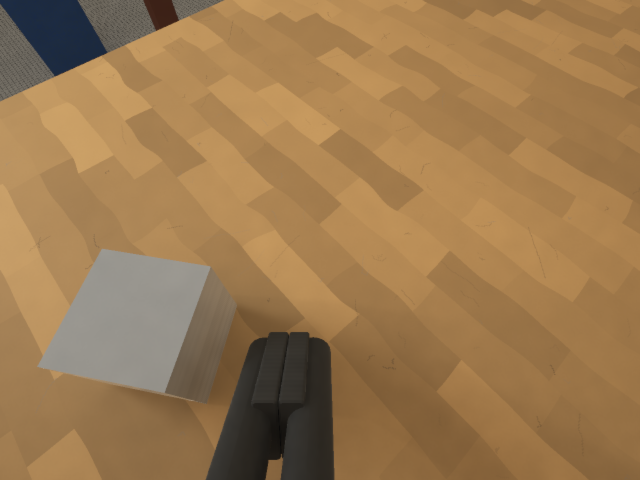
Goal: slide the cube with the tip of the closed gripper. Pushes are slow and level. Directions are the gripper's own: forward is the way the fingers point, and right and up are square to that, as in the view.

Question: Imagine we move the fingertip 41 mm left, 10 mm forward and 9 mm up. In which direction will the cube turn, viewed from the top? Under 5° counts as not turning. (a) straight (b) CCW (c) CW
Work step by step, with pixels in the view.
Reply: The push goes from [290, 356] to [171, 315].
In the view, it goes mostly left.
The center of mass is at [156, 329]. Projected to the push's height, it's at [160, 332].
The push's line passes above the center of mass.
Pushing left, above the center of mass, turns it counterclockwise.
Answer: b
